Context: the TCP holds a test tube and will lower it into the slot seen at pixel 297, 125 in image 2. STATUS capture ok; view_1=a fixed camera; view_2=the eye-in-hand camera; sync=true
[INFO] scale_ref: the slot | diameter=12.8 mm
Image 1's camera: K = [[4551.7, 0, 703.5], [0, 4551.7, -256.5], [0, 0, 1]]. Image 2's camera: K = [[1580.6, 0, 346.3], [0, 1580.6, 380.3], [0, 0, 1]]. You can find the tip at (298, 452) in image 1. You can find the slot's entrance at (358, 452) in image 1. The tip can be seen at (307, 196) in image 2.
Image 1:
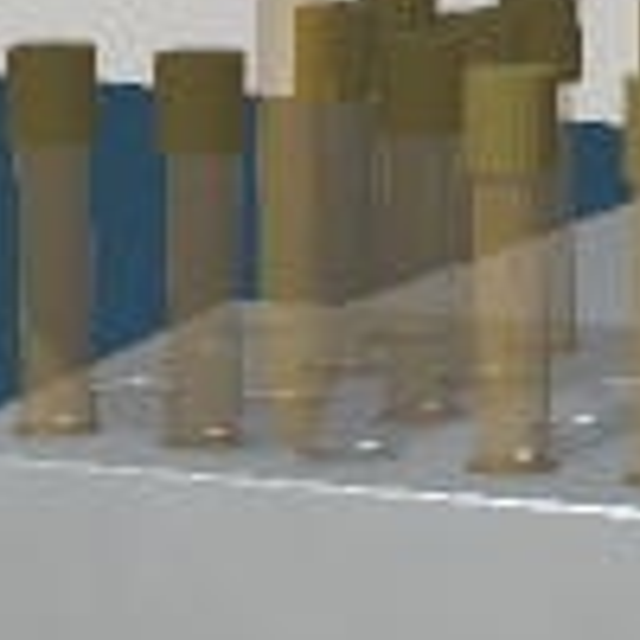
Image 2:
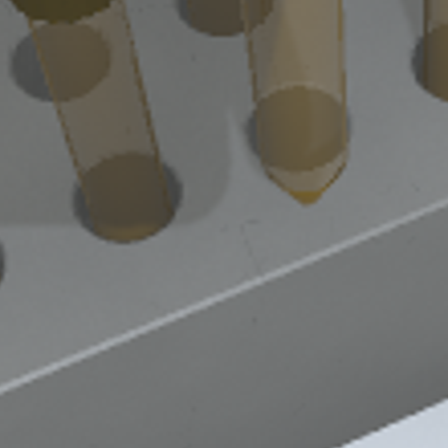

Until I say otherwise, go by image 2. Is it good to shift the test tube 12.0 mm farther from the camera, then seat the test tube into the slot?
Yes. It's already straight, so go ahead.
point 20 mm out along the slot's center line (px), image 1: (356, 309)
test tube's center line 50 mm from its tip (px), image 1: (293, 87)
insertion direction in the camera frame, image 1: [0.01, 1.00, 0.09]
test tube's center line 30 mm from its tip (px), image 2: (295, 40)
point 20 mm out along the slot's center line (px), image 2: (288, 24)
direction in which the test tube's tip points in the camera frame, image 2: [0.02, 0.43, 0.90]
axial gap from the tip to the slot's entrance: 2.4 mm
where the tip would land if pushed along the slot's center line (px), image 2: (308, 207)
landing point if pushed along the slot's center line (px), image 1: (299, 469)
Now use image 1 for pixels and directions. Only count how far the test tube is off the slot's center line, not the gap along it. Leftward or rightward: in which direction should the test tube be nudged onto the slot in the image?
Rightward
